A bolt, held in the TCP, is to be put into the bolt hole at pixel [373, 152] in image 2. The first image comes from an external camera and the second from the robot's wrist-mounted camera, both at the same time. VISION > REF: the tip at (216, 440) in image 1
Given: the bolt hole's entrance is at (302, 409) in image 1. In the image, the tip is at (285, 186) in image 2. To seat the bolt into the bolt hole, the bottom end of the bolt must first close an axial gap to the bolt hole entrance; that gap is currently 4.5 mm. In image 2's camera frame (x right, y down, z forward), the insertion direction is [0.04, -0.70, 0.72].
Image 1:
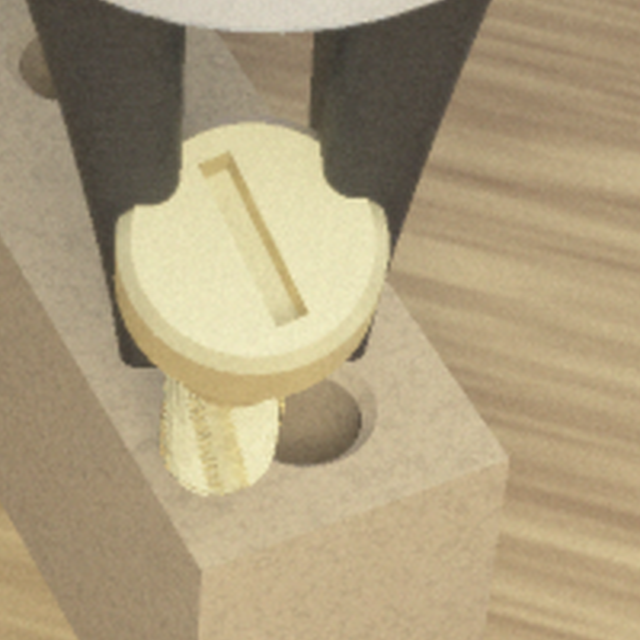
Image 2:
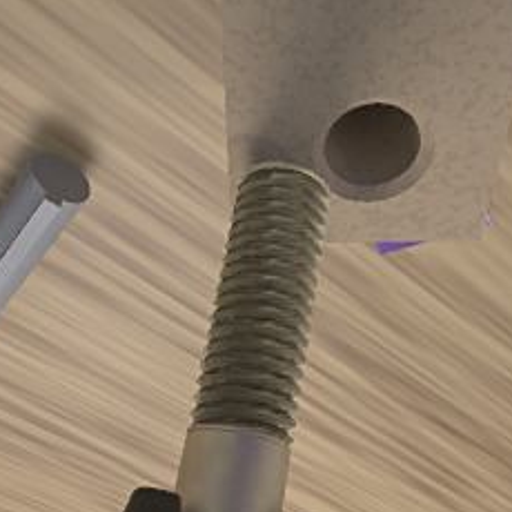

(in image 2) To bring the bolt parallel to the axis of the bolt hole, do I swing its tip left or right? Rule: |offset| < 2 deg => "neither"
Left

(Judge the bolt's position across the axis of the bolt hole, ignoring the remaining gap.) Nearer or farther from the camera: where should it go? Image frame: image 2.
nearer

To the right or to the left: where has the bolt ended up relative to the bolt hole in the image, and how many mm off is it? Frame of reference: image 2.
To the left, 15 mm

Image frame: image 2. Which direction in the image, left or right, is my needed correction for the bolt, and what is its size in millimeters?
Right, 15 mm

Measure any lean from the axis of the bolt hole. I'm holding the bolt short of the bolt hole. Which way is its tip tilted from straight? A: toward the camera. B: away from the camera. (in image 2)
A

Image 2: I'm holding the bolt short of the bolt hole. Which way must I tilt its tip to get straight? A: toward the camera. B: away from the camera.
B
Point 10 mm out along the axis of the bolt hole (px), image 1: (306, 361)
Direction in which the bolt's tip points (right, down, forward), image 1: [-0.02, 0.30, 0.95]
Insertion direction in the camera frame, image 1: [-0.01, 0.67, 0.74]
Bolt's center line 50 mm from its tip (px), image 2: (231, 480)
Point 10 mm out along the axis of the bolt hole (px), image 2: (379, 186)
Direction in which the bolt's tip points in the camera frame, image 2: [0.19, -0.91, 0.37]
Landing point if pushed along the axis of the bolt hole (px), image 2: (284, 171)
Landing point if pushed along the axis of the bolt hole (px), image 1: (215, 461)

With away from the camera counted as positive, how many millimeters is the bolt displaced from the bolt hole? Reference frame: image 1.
-10 mm

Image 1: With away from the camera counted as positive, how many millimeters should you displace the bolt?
10 mm

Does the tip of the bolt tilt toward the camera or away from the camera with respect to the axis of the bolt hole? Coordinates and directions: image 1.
Away

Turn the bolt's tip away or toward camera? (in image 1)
toward
